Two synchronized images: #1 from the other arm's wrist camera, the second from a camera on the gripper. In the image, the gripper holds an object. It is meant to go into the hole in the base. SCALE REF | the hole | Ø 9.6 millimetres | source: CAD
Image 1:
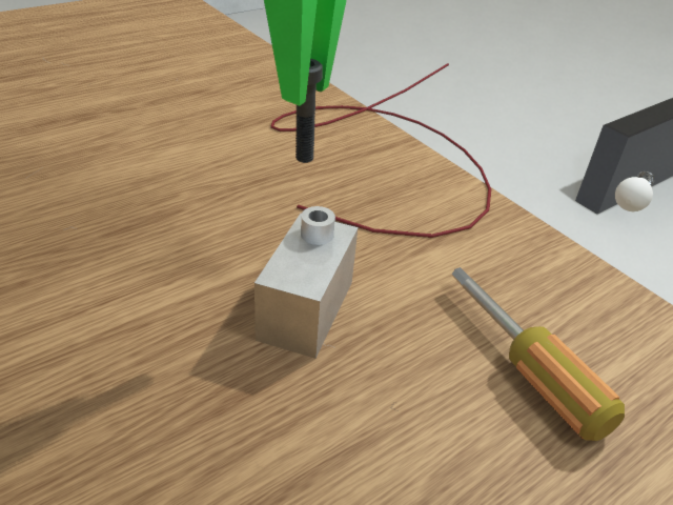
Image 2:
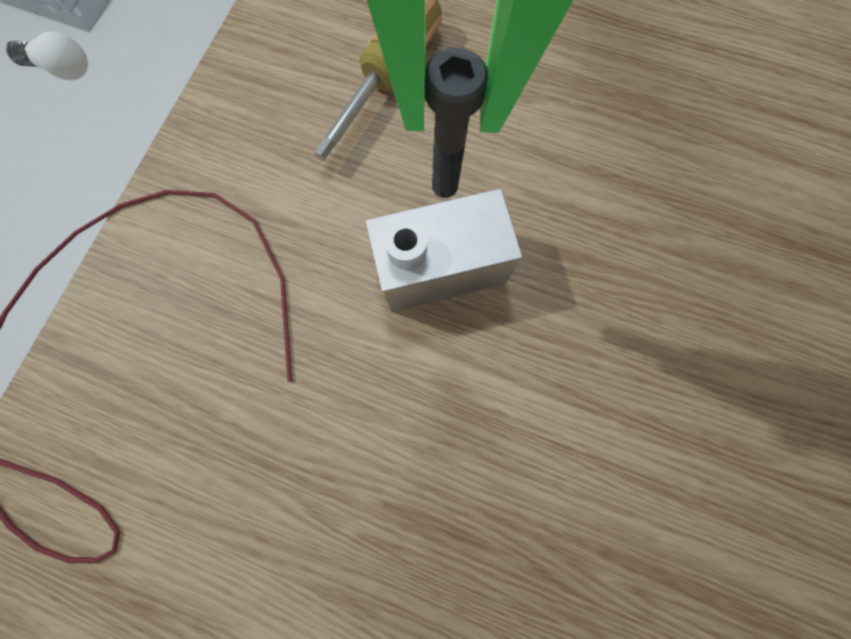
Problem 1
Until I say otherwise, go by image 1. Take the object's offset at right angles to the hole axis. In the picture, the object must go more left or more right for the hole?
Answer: More right
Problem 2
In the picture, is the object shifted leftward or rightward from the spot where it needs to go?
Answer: It's shifted leftward.
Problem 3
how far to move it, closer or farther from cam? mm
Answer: farther, 11.7 mm
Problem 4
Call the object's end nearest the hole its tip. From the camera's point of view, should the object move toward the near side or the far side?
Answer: Toward the far side.
